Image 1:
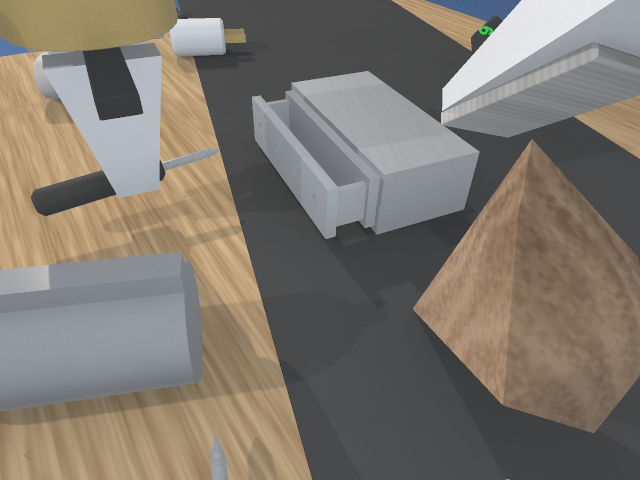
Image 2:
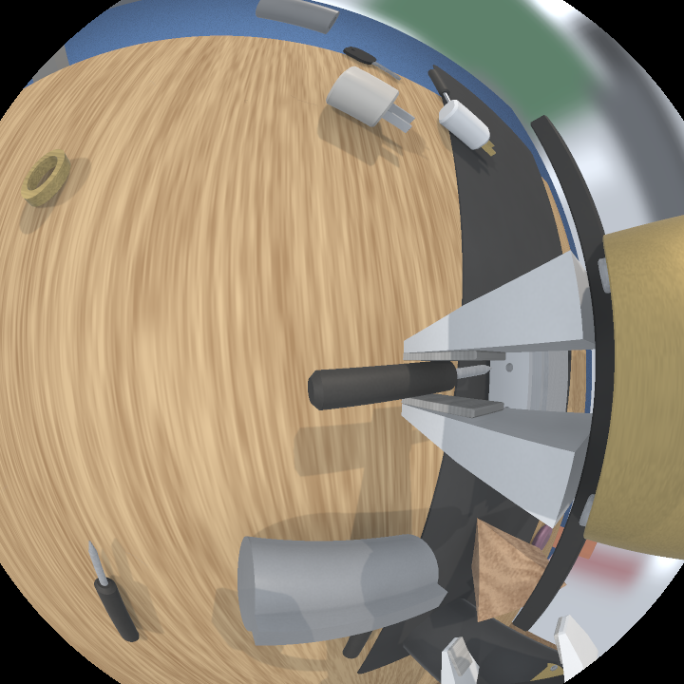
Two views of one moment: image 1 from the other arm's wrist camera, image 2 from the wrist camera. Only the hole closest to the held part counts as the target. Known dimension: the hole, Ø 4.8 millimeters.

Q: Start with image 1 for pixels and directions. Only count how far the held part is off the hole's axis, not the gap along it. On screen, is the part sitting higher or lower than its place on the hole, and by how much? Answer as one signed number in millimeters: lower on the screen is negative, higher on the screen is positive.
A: +5 mm
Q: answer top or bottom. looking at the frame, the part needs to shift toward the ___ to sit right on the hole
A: bottom
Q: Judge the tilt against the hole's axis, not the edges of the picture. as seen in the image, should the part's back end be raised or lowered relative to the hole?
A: it should be raised.
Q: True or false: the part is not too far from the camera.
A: True
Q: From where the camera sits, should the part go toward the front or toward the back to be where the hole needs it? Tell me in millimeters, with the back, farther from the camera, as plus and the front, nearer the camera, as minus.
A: +3 mm
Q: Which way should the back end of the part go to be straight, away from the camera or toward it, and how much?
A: Away from the camera, 3 degrees.
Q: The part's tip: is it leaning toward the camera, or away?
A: away
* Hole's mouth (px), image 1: (276, 148)
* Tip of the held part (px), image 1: (219, 149)
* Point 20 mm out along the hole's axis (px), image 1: (236, 156)
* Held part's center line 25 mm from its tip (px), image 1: (166, 165)
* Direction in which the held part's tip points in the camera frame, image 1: [0.87, -0.35, 0.36]
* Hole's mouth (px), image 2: (509, 367)
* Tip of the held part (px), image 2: (491, 368)
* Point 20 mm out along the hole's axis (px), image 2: (490, 367)
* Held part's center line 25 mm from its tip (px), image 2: (453, 374)
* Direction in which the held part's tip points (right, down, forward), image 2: [0.93, -0.03, 0.35]
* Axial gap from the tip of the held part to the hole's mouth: 28 mm
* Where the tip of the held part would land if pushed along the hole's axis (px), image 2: (518, 367)
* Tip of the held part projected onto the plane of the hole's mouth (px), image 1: (275, 138)
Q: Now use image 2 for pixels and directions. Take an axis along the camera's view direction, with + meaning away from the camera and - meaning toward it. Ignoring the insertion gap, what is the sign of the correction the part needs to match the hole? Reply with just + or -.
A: +
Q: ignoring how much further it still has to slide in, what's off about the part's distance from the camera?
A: it's too close
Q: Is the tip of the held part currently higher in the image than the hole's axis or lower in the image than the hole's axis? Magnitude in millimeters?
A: 0 mm
